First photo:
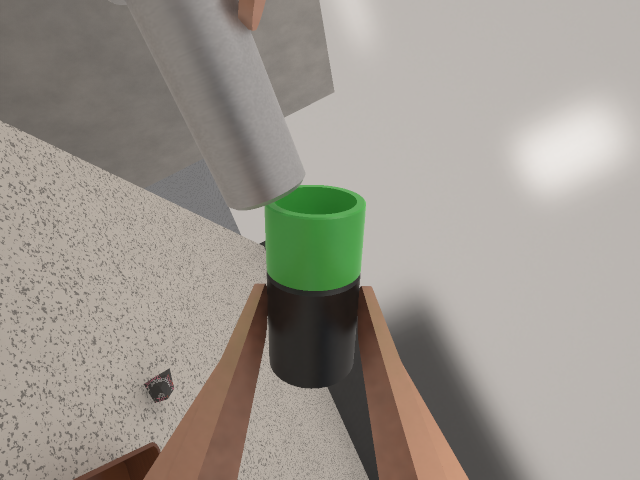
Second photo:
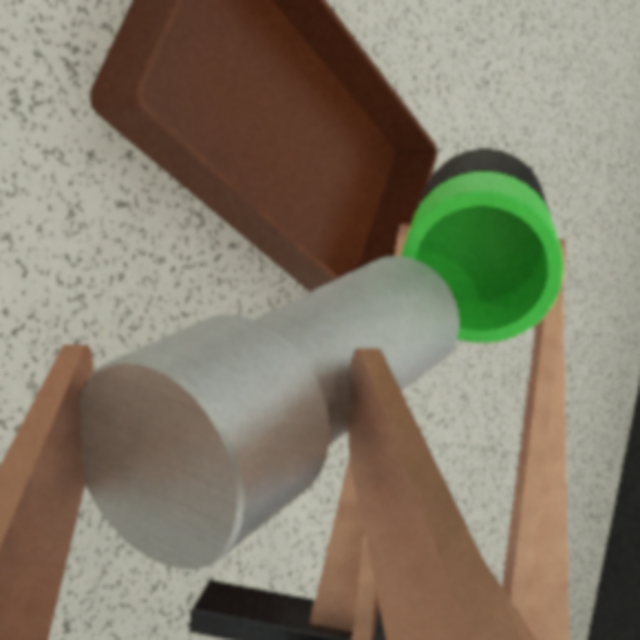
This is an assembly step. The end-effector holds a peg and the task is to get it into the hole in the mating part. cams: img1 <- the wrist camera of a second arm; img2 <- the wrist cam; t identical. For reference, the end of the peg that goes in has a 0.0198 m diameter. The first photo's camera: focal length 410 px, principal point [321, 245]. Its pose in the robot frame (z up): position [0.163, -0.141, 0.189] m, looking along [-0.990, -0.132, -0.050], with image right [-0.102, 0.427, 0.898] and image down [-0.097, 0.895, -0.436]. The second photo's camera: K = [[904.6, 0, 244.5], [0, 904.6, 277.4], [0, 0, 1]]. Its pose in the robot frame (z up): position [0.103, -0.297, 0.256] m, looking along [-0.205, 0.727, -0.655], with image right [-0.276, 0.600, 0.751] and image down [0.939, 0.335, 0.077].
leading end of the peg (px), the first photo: [268, 192]
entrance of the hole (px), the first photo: [315, 199]
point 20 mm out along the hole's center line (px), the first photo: [317, 118]
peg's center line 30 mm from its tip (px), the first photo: [210, 61]
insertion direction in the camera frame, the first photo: [-0.03, 0.90, 0.43]
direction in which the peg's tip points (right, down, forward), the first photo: [0.34, 0.83, 0.44]
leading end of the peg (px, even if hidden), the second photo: [405, 312]
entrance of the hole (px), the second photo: [480, 269]
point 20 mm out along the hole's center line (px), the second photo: [478, 305]
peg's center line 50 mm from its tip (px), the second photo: [221, 423]
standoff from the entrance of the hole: 4.1 mm
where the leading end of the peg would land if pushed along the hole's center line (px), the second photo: [407, 305]
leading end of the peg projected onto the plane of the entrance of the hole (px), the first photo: [268, 208]
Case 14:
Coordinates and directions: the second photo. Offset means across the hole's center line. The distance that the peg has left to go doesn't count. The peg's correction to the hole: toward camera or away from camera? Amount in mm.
Toward camera, 8.3 mm.
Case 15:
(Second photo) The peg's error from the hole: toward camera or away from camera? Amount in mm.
Away from camera, 8.3 mm.
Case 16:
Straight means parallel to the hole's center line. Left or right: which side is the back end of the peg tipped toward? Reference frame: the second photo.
Left
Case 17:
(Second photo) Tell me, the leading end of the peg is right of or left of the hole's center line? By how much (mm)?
left, 10.7 mm
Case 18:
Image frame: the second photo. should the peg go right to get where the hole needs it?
yes
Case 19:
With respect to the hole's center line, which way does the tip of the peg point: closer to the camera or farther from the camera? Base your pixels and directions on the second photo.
closer
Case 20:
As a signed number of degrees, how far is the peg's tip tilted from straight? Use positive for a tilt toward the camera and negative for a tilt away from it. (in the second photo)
+3°
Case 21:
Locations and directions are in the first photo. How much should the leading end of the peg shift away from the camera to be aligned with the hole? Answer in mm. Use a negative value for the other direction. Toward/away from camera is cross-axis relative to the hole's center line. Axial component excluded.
6.9
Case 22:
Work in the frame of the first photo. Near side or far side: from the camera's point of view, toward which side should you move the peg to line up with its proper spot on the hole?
Far side
